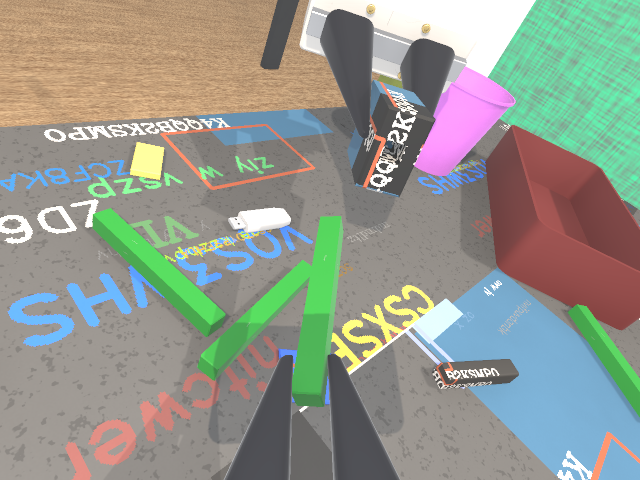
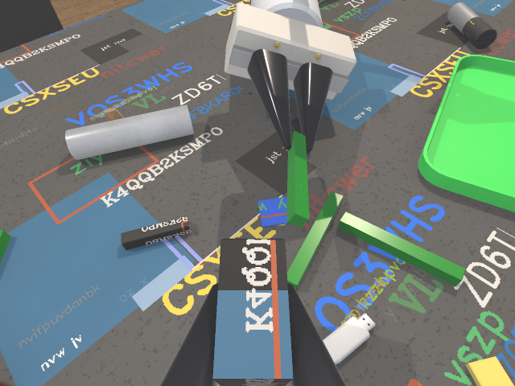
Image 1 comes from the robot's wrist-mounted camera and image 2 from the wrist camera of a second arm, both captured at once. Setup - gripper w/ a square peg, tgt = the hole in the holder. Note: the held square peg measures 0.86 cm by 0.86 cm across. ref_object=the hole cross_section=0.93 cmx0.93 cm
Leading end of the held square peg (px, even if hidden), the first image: [332, 223]
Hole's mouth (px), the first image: [393, 152]
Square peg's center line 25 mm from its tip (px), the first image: [325, 268]
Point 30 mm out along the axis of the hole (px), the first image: [406, 182]
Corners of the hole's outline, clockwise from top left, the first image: [387, 140], [407, 146], [398, 164], [379, 159]
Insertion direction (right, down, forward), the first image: [-0.02, -0.57, 0.82]
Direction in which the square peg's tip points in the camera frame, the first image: [0.12, -0.70, 0.70]
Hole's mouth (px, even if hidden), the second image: [254, 257]
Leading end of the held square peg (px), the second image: [297, 221]
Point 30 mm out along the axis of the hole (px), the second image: [254, 195]
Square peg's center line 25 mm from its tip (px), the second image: [297, 188]
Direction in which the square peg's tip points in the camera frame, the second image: [-0.09, 0.70, -0.71]
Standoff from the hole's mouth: 3.1 cm
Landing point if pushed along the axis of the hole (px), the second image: [302, 278]
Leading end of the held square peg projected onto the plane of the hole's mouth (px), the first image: [328, 189]

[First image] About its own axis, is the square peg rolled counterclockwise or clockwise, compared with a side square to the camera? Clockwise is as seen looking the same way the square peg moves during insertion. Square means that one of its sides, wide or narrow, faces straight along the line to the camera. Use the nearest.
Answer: Counterclockwise

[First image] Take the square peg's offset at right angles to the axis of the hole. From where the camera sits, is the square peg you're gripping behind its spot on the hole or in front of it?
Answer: Behind

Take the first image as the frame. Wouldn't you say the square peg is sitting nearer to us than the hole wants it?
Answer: No

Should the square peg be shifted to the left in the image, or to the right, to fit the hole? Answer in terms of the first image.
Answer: It should be shifted to the right.

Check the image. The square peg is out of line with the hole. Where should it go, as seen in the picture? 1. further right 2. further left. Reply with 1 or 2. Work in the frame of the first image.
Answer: 1

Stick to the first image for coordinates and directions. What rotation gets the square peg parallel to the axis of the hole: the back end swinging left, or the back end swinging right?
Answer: Right

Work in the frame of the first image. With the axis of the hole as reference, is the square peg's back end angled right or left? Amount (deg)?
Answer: 11° left

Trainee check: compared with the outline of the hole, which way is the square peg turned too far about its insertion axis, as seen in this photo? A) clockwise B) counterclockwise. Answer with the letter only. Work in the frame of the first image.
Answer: B

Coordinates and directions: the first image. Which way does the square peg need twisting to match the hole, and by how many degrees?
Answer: Clockwise, 25°

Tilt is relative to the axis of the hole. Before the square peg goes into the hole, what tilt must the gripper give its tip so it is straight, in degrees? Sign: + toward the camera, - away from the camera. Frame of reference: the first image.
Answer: -8°

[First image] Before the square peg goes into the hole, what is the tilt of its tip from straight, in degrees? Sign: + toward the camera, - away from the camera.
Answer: +8°

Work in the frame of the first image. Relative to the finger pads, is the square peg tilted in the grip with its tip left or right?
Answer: Right

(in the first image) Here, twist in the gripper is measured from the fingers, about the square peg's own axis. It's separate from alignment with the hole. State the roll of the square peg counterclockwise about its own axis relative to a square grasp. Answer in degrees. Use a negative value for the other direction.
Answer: 9
